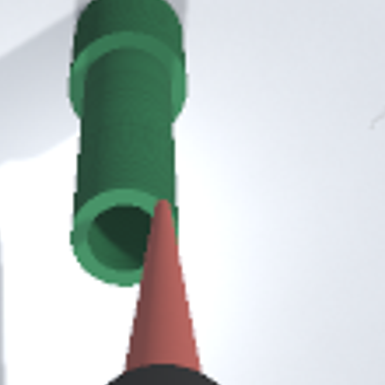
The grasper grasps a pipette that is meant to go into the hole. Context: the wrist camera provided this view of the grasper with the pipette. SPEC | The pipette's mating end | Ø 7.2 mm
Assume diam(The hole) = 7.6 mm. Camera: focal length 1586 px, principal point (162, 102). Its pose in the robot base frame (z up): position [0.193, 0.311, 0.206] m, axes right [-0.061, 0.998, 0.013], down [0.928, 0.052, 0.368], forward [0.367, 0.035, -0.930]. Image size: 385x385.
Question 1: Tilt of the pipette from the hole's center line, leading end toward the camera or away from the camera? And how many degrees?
away, 2°

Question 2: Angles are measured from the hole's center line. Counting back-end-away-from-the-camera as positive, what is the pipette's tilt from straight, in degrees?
-2 degrees

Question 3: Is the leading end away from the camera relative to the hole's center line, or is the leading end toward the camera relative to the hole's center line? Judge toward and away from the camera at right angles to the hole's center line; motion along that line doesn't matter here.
toward

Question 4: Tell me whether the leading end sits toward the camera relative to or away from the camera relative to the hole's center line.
toward

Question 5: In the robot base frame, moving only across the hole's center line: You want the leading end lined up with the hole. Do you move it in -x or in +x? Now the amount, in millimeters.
+x, 6.0 mm

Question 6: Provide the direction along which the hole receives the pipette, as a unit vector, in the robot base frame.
[0.00, 0.00, -1.00]

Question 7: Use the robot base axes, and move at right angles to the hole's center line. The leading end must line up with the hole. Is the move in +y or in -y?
-y

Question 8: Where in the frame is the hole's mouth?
(124, 238)

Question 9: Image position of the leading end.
(162, 206)

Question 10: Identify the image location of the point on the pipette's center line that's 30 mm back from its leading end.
(162, 352)

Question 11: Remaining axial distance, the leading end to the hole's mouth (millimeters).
4.7 mm

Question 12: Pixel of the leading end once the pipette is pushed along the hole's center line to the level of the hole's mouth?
(161, 186)
